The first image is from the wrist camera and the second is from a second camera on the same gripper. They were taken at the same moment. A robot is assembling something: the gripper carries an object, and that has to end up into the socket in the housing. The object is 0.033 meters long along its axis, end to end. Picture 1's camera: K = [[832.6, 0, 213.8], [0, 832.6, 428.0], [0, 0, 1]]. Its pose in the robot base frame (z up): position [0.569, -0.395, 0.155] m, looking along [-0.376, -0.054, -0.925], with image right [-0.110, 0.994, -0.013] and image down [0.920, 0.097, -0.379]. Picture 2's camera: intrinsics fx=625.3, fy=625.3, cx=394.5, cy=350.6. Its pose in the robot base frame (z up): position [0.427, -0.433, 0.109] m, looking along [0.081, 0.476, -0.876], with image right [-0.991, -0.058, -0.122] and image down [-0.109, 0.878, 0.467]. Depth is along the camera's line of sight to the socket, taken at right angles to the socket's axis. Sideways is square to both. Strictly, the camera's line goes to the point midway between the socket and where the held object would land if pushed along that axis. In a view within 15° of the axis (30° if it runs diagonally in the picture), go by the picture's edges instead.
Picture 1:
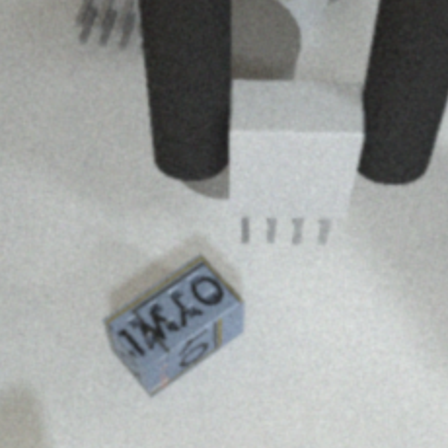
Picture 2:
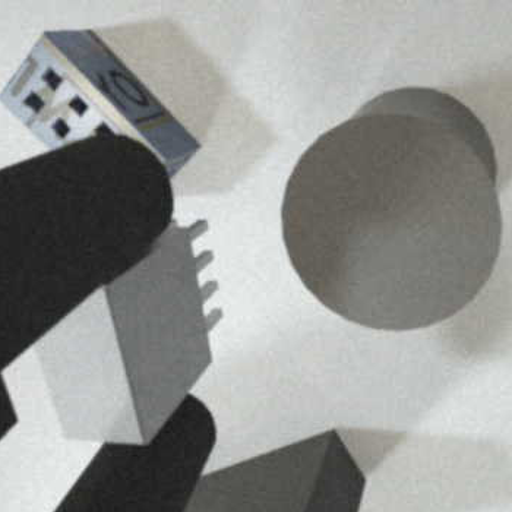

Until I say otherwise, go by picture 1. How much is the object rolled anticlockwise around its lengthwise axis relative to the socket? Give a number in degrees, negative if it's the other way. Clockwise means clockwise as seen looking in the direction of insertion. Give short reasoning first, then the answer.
Across its tip, its midline runs from (241, 229) to (325, 231)
Matched to the socket, that would run from (251, 252) to (315, 208)
So it's rolled about 41° clockwise
So: -41

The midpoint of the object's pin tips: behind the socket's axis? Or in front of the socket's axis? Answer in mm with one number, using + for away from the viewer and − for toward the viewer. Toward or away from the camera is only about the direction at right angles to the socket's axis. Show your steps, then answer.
Picture 1: tip at (283, 230), socket at (173, 309)
Picture 2: tip at (196, 269), socket at (82, 130)
Let g be the gap along the axis, d the offset away from picture 1's camera, and s the offset to the right in picture 1
s ≈ 21.6 mm
In picture 1 it looks 13.1 mm out along the axis: 0.51 g + 0.85 d - 0.11 s = 13.1
In picture 2 it looks -7.3 mm out along the axis: 0.55 g - 0.82 d + 0.17 s = -7.3
Solving: g = 3.8 mm, d = 15.9 mm
So: 15.9

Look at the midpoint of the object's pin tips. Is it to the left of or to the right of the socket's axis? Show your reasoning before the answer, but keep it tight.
Tip at (283, 230), socket at (173, 309)
Gap along the axis ≈ 3.7 mm
Pushed straight in, it lands at (282, 241)
Its miss has a component of 108.2 px to the right
Scale that way ≈ 5.02 px/mm
Offset = 108.2 / 5.02 = 21.6 mm
So: Right

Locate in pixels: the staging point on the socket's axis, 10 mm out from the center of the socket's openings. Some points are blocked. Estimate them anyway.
(170, 281)

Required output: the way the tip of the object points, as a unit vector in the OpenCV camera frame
[0.01, 0.38, 0.93]

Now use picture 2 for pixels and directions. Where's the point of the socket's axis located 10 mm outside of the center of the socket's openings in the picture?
(43, 141)

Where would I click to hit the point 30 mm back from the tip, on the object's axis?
(98, 355)

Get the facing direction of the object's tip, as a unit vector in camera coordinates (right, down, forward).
[0.12, -0.47, 0.88]

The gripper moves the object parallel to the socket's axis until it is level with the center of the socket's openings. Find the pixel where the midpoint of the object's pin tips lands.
(205, 261)
